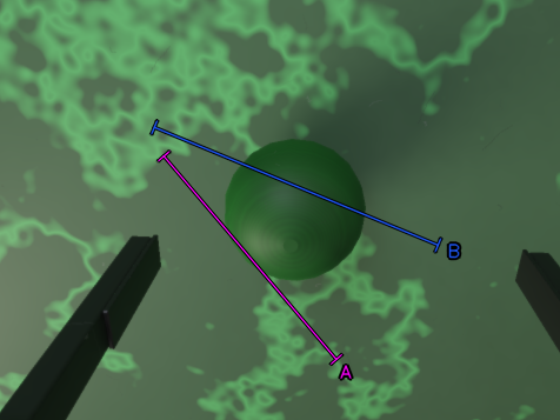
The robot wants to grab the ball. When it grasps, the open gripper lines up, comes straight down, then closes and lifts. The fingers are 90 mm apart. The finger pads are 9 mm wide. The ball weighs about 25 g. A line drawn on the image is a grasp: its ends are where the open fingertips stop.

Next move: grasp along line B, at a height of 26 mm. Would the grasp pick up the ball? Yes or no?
Yes
